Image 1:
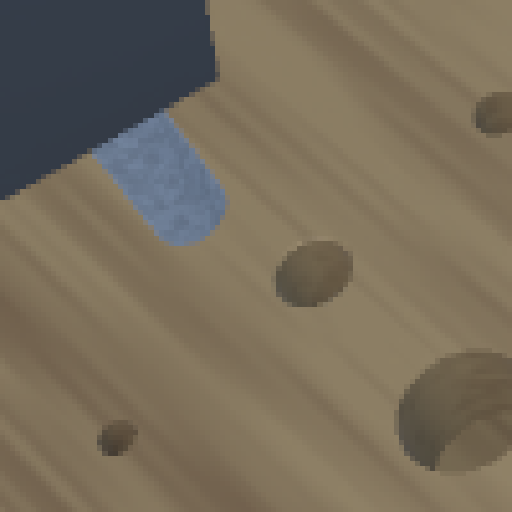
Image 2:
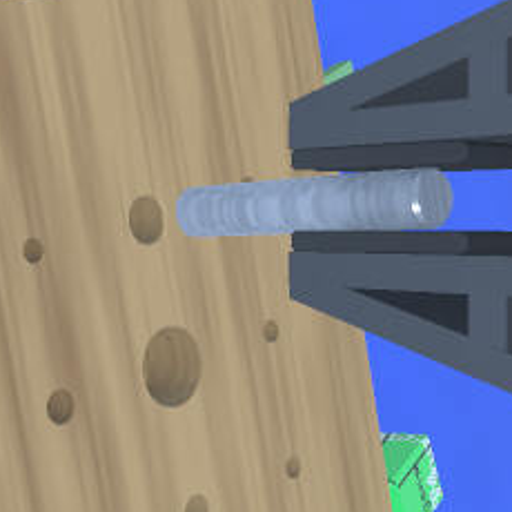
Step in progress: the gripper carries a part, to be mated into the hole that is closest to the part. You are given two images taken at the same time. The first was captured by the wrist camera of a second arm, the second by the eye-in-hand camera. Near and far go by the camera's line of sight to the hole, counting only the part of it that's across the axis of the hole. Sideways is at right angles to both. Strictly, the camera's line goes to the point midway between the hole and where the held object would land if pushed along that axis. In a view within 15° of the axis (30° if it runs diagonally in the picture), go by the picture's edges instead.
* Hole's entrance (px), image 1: (312, 271)
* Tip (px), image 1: (192, 214)
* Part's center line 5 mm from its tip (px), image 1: (161, 174)
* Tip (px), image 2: (192, 212)
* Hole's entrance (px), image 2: (147, 219)
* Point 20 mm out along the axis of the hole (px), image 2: (289, 211)
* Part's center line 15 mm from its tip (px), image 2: (303, 205)
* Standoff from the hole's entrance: 11.4 mm
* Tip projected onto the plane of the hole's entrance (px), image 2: (116, 216)
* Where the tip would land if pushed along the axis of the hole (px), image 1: (250, 306)
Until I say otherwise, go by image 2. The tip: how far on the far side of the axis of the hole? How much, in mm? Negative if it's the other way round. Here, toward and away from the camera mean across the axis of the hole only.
-4.8
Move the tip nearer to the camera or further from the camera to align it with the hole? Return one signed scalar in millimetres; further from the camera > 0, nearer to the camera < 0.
+4.8
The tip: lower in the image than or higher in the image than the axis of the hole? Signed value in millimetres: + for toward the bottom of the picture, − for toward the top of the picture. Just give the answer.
-0.5
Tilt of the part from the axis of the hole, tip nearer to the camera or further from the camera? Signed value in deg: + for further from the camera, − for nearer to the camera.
+3
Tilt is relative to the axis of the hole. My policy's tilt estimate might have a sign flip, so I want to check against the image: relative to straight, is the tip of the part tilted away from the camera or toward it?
The tip is tilted away from the camera.
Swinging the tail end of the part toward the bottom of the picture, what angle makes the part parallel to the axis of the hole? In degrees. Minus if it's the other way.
0
